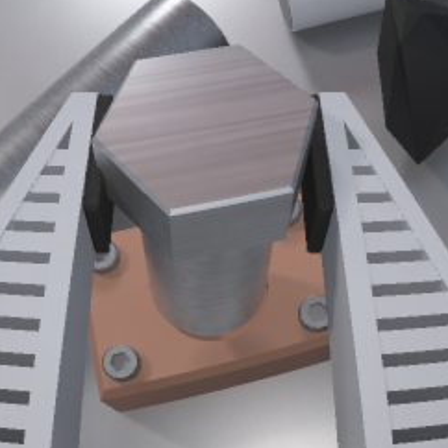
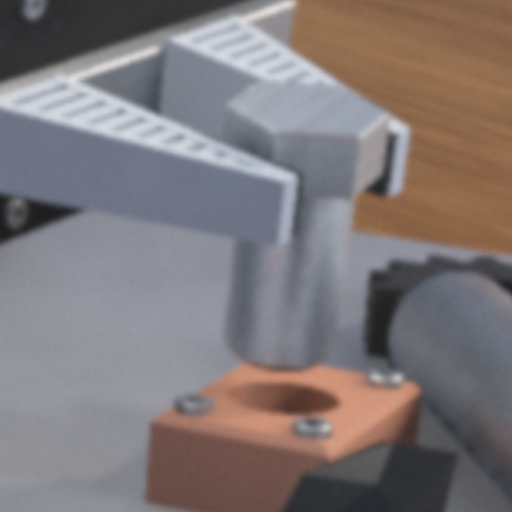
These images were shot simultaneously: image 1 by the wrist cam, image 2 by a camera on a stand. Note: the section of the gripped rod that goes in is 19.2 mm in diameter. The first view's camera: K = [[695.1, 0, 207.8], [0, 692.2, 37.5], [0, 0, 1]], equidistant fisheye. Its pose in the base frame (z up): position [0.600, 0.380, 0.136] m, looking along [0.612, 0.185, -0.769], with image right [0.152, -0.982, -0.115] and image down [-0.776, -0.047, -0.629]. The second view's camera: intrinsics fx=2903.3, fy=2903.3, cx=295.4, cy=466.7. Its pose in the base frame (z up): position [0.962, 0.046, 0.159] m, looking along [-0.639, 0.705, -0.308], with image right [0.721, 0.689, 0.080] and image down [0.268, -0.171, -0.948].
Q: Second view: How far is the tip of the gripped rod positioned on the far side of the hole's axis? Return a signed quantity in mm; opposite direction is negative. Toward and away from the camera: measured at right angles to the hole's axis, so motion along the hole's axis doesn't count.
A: 1.4

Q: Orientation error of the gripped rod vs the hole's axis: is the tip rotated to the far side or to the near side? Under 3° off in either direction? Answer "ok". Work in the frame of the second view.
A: Far side

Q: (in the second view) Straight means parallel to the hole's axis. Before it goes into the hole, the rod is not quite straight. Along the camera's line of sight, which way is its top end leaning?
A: Toward the camera

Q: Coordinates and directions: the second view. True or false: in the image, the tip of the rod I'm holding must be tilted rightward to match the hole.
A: True

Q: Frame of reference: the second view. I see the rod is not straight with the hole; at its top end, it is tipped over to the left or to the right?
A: It is tipped to the right.
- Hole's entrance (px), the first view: (213, 290)
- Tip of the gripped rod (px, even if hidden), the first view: (208, 288)
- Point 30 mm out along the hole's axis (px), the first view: (190, 224)
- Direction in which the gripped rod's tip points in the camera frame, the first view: [0.00, 0.73, 0.69]
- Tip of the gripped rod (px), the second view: (277, 352)
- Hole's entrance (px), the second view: (283, 398)
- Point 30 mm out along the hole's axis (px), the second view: (297, 228)
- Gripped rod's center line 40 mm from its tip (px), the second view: (305, 135)
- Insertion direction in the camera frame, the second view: [-0.08, 0.95, 0.31]
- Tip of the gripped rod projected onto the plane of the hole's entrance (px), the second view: (273, 395)
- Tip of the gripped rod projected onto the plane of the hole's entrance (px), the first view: (212, 301)

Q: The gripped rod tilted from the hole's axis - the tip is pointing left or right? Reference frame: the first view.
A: Left

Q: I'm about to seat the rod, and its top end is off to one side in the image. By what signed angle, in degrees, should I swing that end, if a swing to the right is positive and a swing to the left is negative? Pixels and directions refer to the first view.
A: -9°
